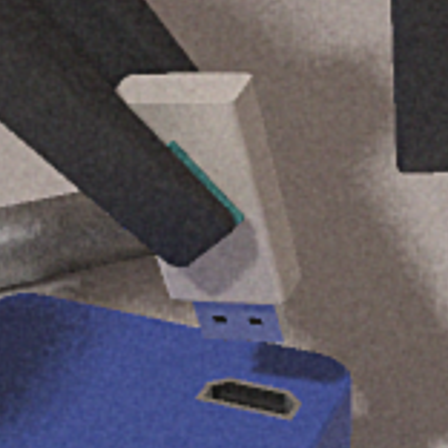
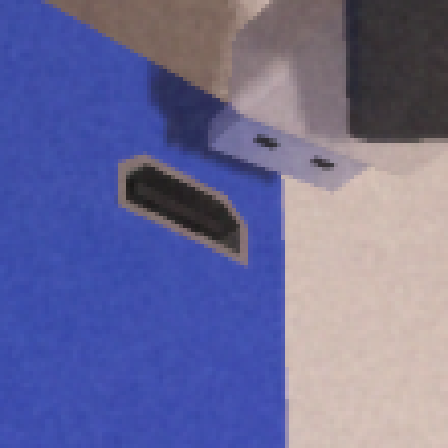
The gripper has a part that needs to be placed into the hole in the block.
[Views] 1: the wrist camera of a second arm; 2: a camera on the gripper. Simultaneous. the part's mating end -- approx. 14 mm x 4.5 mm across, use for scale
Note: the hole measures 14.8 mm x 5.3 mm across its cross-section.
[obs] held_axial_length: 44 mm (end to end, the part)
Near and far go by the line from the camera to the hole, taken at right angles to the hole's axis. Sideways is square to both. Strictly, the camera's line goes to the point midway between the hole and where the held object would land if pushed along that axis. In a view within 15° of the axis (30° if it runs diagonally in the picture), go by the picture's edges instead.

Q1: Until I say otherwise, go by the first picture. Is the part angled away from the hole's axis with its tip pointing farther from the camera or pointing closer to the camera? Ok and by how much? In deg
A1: 1 degree farther
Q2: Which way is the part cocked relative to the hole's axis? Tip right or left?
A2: Right
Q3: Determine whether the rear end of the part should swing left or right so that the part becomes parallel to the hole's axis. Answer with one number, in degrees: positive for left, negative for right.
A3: -11
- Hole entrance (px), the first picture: (251, 397)
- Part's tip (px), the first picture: (249, 332)
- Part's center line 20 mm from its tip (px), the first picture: (219, 228)
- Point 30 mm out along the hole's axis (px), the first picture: (246, 240)
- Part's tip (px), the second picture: (271, 150)
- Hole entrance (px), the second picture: (185, 205)
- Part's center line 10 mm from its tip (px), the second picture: (329, 104)
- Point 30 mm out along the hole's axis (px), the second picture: (398, 64)
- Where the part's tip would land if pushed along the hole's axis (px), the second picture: (185, 207)
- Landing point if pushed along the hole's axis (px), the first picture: (251, 397)
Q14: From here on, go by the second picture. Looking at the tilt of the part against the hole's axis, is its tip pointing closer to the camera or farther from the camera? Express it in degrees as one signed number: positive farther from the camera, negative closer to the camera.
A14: 11
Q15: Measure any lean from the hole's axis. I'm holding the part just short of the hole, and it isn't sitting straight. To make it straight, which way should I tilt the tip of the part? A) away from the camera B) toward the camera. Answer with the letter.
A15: B
